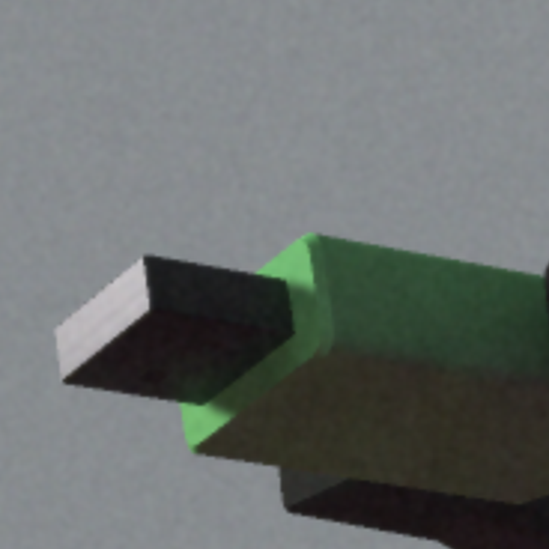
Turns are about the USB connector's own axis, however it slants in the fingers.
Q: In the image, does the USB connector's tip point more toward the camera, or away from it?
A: toward
